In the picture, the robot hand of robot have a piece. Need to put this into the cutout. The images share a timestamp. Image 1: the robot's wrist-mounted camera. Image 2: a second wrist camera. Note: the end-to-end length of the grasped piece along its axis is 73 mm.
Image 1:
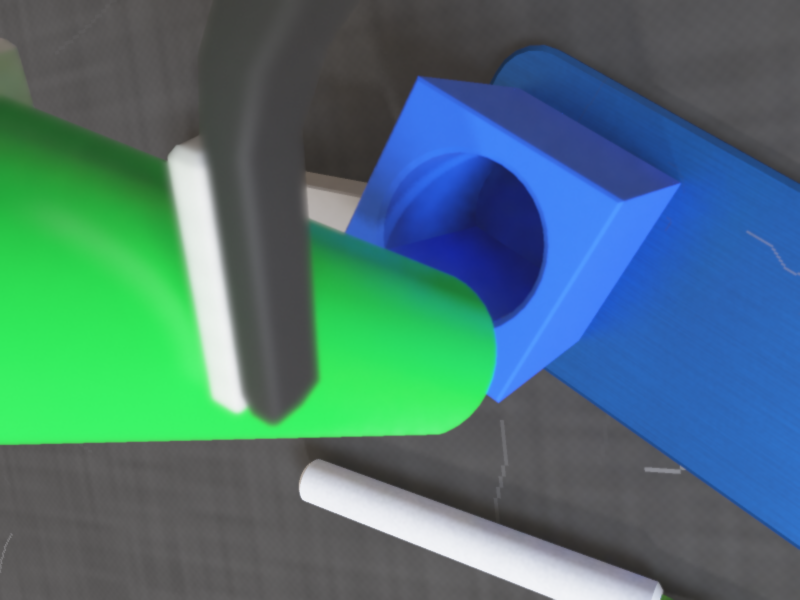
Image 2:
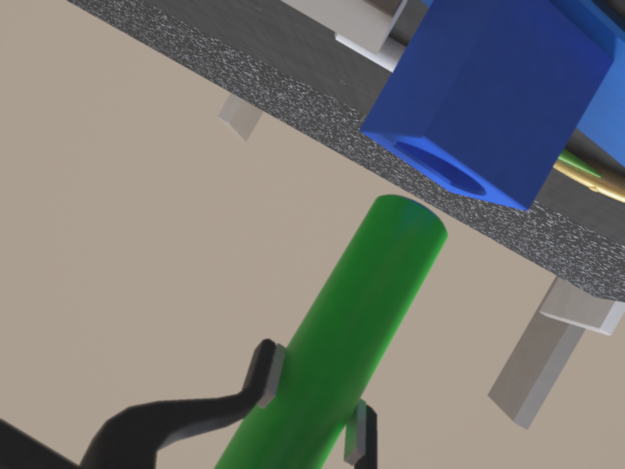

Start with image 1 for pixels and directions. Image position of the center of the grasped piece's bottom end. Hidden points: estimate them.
(421,353)
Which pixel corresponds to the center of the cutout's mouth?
(457,242)
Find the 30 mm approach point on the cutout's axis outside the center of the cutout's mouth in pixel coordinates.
(321,281)
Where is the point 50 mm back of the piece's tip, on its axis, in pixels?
(64,289)
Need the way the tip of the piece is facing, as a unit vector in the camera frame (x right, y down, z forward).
[0.46, 0.13, 0.88]
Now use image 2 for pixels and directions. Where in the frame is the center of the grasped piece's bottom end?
(412,216)
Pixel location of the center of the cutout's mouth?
(438,169)
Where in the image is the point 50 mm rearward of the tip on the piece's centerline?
(303,407)
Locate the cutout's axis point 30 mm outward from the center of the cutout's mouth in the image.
(368,289)
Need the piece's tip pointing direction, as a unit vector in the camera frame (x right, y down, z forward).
[0.51, -0.81, 0.30]
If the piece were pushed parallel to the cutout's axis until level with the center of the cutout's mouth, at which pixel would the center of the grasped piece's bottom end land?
(434,177)
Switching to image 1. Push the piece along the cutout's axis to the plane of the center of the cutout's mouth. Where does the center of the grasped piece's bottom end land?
(459,333)
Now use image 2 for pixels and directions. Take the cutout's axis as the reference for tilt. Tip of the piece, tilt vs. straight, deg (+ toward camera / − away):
-18°
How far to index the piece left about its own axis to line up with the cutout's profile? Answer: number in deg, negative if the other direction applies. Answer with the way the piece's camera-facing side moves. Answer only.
1
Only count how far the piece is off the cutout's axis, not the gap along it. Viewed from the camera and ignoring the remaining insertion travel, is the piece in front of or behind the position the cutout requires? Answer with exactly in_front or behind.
behind
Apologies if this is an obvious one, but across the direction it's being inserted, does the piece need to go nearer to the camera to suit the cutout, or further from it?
nearer
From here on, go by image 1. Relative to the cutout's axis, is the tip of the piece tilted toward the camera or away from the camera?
Away
